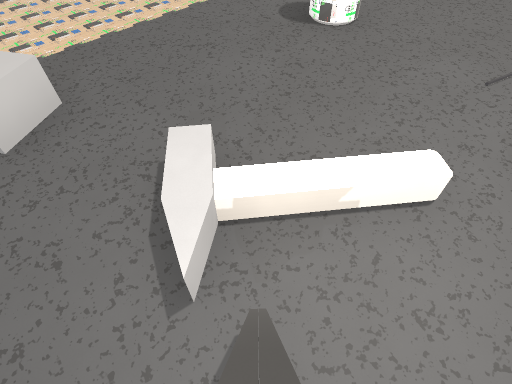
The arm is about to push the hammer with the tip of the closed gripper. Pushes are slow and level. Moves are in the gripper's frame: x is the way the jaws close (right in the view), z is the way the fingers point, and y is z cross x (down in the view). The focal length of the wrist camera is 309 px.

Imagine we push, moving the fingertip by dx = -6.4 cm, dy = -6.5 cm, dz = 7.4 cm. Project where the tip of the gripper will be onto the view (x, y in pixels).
(164, 170)

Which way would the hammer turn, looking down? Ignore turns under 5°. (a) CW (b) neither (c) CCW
a

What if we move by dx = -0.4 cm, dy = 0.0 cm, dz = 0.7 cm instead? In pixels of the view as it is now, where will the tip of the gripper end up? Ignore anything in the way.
(250, 307)

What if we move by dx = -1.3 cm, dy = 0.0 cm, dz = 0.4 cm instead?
(232, 311)

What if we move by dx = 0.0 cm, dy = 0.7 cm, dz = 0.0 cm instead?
(258, 327)
